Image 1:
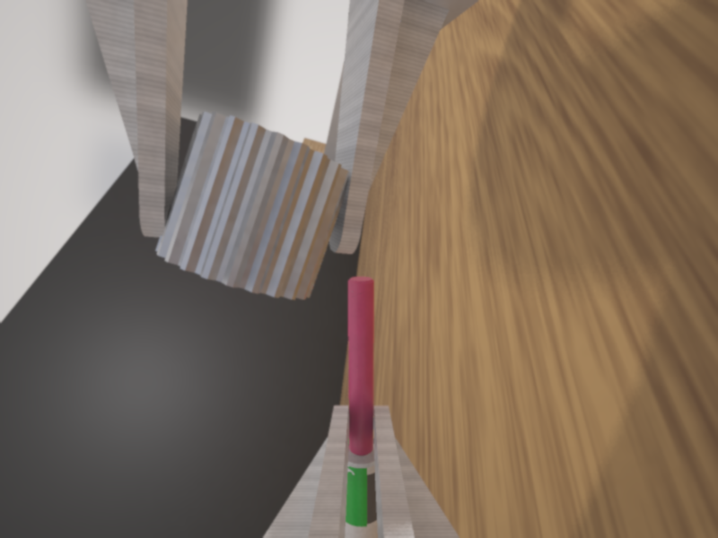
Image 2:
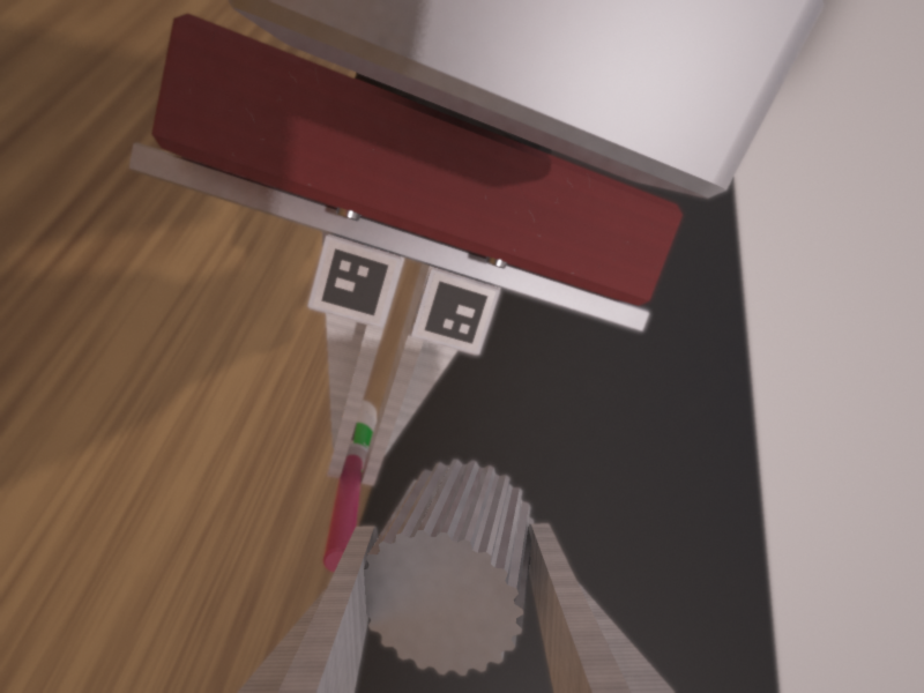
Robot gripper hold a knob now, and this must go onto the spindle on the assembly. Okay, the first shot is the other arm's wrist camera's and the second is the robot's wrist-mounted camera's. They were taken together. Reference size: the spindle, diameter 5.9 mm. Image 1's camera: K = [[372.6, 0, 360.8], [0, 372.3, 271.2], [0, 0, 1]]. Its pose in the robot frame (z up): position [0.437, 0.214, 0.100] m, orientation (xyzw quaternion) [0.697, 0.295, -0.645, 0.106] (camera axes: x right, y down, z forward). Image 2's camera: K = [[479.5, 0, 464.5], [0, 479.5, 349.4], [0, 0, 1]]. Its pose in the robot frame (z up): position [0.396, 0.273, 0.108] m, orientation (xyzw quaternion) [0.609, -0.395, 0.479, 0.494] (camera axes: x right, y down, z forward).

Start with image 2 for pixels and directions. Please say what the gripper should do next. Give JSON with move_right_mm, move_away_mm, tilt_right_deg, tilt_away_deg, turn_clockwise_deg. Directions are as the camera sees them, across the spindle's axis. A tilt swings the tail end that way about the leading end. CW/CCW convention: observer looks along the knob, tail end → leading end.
{"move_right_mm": -25.9, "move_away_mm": 10.1, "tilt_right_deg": 21, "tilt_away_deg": 0, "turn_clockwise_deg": 0}
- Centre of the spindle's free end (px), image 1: [361, 278]
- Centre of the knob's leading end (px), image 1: [238, 272]
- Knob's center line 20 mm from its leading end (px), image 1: [274, 163]
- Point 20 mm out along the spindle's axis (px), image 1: [361, 187]
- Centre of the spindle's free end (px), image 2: [337, 561]
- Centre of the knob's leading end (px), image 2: [467, 519]
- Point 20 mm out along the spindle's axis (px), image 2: [325, 643]
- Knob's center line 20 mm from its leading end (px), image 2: [441, 594]
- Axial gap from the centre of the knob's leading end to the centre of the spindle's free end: 5 mm
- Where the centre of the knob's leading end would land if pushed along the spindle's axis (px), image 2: [463, 506]
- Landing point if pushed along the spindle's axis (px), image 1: [239, 299]
